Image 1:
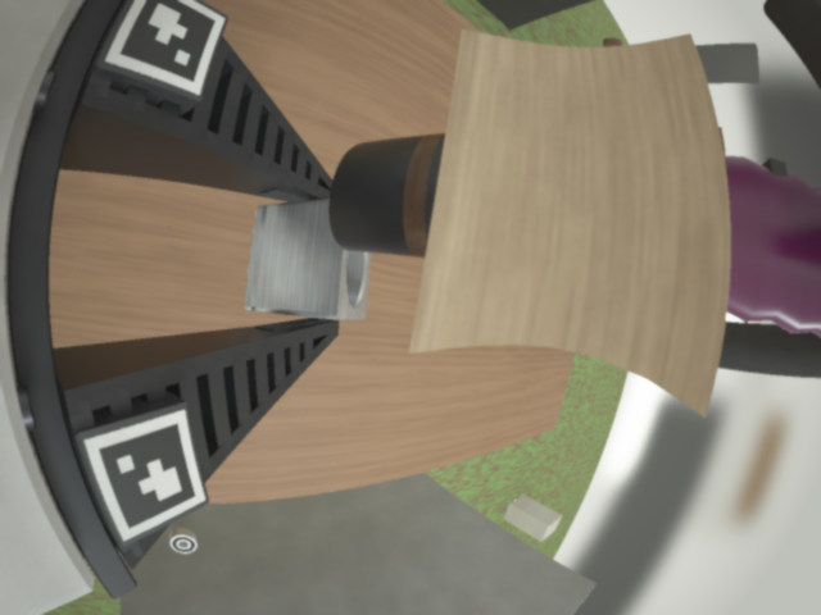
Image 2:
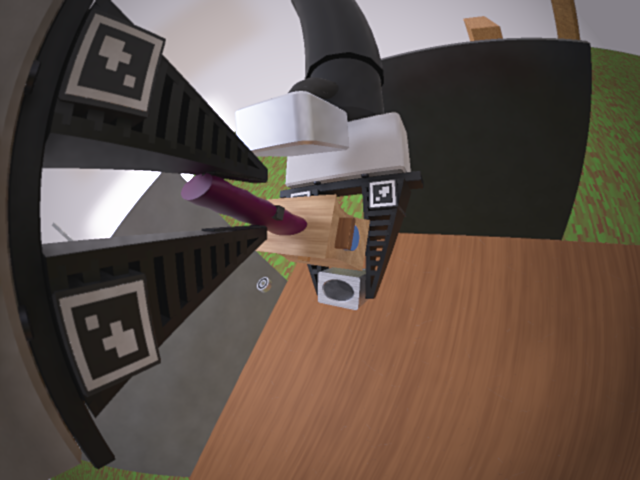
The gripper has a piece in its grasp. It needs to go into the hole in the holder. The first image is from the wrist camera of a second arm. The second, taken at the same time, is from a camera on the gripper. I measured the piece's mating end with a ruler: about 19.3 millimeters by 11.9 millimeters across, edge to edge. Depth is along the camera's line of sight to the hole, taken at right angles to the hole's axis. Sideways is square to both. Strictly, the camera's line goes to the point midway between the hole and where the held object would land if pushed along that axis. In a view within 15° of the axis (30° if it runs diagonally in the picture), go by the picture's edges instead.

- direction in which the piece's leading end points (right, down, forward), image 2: [0.57, 0.23, 0.79]
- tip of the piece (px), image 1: (353, 195)
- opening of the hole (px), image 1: (357, 263)
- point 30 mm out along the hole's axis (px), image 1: (481, 270)
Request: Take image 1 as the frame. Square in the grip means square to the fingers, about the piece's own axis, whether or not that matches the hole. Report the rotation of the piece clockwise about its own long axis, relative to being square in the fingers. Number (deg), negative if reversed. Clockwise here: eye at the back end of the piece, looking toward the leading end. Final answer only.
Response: -1
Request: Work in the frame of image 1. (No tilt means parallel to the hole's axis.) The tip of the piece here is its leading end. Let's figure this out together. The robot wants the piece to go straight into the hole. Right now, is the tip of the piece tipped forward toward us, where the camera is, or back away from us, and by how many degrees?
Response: Back away from us, 19 degrees.
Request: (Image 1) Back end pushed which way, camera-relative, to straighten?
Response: Away from the camera.
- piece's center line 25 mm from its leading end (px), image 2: (321, 240)
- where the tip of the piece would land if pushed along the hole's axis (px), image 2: (351, 249)
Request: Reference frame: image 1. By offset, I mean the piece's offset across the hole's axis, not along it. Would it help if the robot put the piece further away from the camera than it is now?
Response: Yes
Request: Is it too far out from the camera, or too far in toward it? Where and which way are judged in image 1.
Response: Too far in toward the camera, 23.4 mm.
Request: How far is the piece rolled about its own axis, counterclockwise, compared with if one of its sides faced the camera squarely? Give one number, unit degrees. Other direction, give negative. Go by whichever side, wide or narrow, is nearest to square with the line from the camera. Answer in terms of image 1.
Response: -21
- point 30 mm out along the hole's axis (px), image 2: (312, 305)
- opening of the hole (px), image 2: (337, 290)
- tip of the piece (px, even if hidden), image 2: (346, 251)
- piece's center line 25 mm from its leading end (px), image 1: (500, 195)
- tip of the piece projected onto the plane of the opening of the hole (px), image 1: (314, 197)
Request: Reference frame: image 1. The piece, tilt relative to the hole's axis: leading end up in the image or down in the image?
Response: up
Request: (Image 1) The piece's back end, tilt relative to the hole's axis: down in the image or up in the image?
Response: down
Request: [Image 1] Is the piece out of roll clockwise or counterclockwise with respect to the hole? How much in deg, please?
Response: 1 degree counterclockwise
